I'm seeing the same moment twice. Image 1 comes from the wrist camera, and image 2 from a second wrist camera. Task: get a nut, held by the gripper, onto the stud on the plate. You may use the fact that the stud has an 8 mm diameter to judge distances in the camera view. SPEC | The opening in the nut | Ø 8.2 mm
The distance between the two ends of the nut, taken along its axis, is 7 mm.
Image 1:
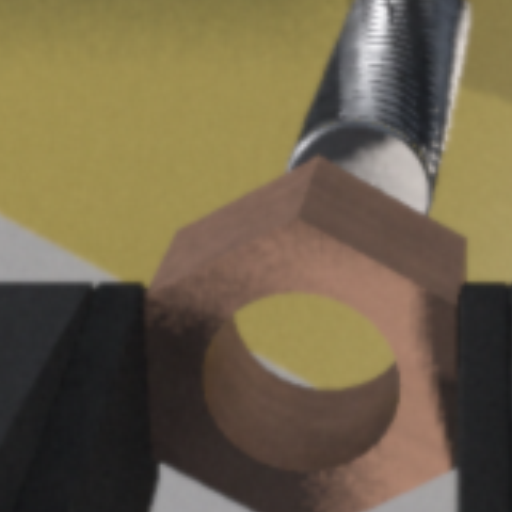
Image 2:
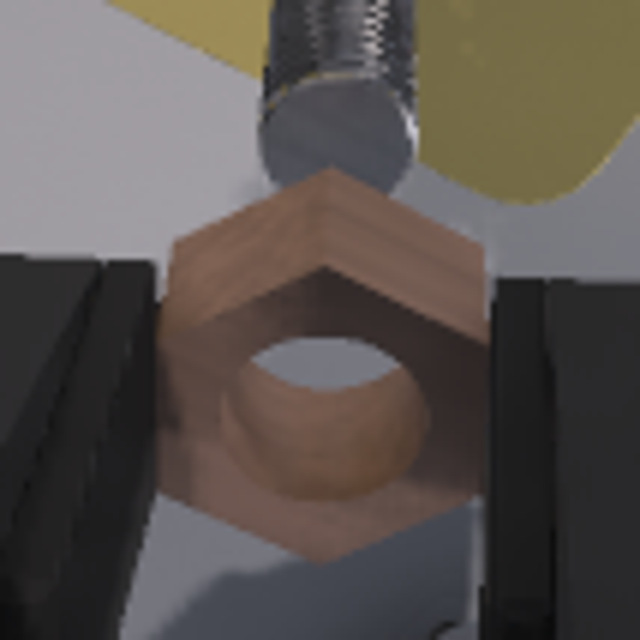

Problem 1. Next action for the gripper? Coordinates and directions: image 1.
It's lined up and straight, so guide it straight on.
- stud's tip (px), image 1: (357, 191)
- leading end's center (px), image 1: (323, 306)
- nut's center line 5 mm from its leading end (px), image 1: (307, 362)
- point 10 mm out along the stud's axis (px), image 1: (331, 279)
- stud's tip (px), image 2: (337, 146)
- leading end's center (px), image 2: (328, 311)
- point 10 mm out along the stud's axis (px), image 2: (330, 274)
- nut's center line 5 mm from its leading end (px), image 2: (324, 390)
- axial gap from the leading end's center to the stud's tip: 13 mm
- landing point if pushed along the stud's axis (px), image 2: (337, 145)
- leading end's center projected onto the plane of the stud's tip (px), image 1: (357, 193)
